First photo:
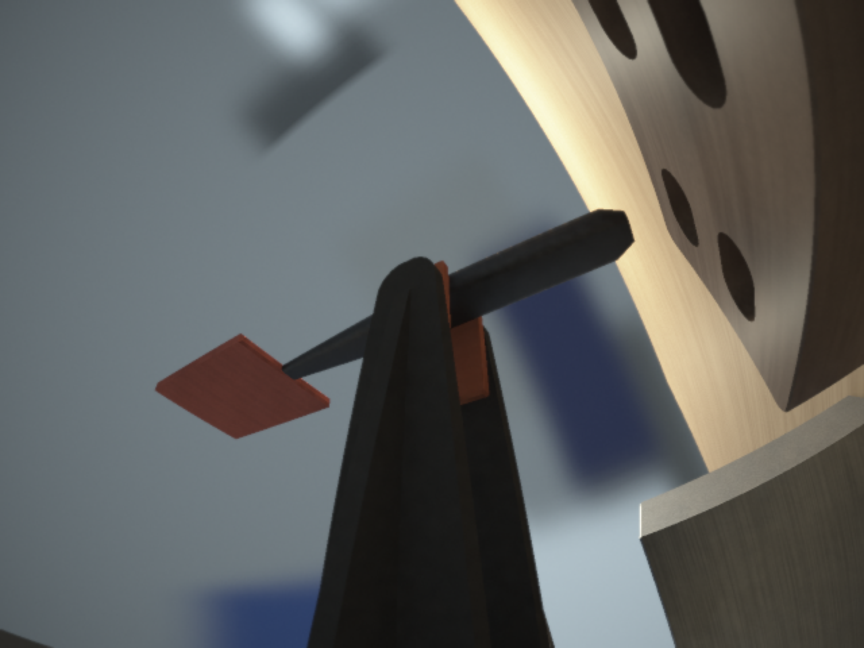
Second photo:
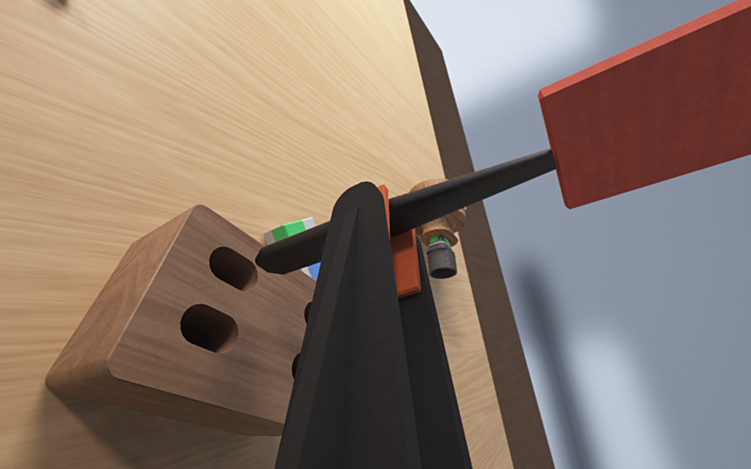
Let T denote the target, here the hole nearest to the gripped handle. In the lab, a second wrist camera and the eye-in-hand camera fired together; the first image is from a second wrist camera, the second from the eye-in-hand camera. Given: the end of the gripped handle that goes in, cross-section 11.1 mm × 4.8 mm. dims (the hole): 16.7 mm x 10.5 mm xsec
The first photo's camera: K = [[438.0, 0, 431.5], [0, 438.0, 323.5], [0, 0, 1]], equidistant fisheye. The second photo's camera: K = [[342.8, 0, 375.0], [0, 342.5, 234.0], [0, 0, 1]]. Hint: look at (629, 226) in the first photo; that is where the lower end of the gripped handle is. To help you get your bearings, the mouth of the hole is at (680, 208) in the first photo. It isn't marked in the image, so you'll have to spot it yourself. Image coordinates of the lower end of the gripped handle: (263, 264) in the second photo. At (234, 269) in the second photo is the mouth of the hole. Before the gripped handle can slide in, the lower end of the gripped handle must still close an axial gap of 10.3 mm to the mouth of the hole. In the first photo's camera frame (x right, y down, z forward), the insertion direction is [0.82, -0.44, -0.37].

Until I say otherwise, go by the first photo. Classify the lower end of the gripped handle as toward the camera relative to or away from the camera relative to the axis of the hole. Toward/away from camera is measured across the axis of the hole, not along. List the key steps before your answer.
The first photo: leading end at (629, 226), hole at (680, 208)
The second photo: leading end at (263, 264), hole at (234, 269)
Let g be the gap along the axis, d the offset away from the first photo's camera, and s the offset downward in the first photo
s ≈ -1.6 mm
In the first photo it looks 9.5 mm out along the axis: 0.97 g + 0.25 d = 9.5
In the second photo it looks 1.9 mm across the axis (down is positive): -1.0 d - 0.08 s = 1.9
Solving: g = 10.3 mm, d = -1.8 mm
=> Toward
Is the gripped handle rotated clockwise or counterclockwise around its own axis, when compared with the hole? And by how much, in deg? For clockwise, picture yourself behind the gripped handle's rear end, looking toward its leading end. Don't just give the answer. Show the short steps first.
Across its leading end, its midline runs from (625, 212) to (633, 239)
Matched to the hole, that would run from (625, 212) to (633, 239)
So it's rolled about 0°
=> 0°
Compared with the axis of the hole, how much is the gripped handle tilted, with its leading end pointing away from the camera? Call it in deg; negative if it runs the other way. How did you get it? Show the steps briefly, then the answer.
Leading end at (629, 226)
50 mm back along its center line: (385, 330)
If it were straight, that would be at (395, 350)
The difference has a component of 0.9 px toward the camera
At about 2.32 px/mm, that's 0.9 / 2.32 = 0.4 mm
Its rear end leans asin(0.4 / 50) = 0° that way
=> 0
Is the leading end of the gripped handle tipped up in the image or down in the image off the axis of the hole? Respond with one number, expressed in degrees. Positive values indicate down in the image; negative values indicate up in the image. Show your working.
Leading end at (629, 226)
50 mm back along its center line: (385, 330)
If it were straight, that would be at (395, 350)
The difference has a component of 22.7 px up in the image
At about 5.03 px/mm, that's 22.7 / 5.03 = 4.5 mm
Its rear end leans asin(4.5 / 50) = 5° that way, so its leading end points down in the image
=> +5
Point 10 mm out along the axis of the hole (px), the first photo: (633, 234)
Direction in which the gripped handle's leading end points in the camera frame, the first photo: [0.86, -0.36, -0.36]
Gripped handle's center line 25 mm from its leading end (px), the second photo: (334, 238)
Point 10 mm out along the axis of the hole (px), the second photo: (256, 260)
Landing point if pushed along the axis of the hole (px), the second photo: (241, 273)
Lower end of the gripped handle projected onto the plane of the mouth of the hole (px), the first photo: (678, 199)
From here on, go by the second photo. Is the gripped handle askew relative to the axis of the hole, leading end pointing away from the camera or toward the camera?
Toward
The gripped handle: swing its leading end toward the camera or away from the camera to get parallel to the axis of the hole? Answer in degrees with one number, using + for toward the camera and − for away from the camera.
-5
